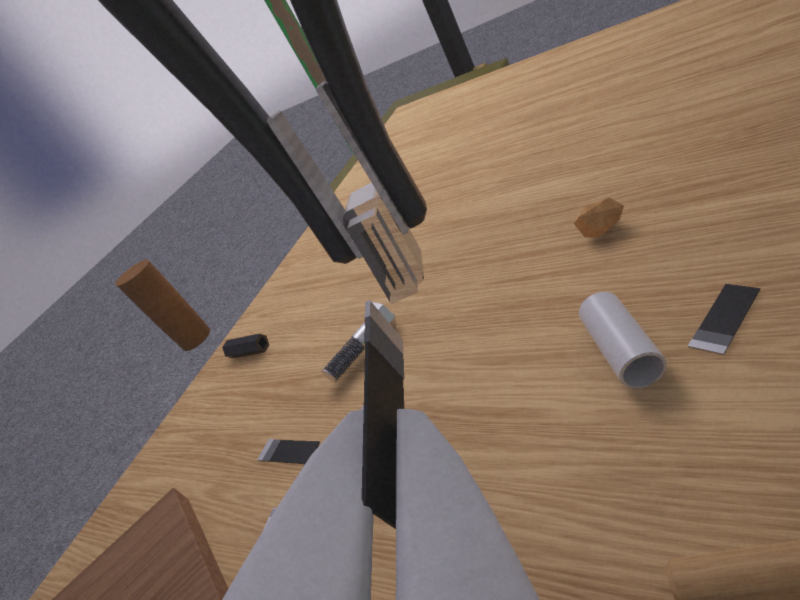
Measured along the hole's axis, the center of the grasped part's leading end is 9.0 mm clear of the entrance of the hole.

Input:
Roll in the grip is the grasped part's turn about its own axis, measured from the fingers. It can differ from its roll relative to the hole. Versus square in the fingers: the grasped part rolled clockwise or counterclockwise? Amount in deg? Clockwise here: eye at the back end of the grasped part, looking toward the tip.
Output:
Counterclockwise, 27°
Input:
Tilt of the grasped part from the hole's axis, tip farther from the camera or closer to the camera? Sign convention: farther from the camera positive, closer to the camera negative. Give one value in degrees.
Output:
-20
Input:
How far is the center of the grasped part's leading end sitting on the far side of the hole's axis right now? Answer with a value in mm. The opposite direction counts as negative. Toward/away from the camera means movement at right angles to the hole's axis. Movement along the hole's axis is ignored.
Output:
+9
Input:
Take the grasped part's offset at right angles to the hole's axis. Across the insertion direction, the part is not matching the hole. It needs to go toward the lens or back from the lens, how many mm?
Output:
Toward the lens, 9 mm.
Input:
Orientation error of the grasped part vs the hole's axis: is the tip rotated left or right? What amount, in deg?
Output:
Left, 3°
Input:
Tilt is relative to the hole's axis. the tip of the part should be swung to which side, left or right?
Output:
right
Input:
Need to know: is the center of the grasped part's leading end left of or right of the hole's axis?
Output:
Right
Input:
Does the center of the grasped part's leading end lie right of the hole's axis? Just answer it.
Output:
Yes
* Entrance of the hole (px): (383,261)
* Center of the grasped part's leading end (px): (384,321)
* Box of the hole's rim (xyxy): [361, 228, 404, 291]
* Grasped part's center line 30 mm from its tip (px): (386,461)
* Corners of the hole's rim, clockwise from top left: (361,233), (371,228), (404,287), (395,291)
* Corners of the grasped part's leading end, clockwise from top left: (365,302), (370,300), (402,339), (398,341)
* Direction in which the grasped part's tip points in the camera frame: [-0.03, -0.73, 0.68]
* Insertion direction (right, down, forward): [0.00, -0.45, 0.89]
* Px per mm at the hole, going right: 4.8
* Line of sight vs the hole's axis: 23°
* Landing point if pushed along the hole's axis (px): (385,301)
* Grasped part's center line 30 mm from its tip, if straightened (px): (379,417)
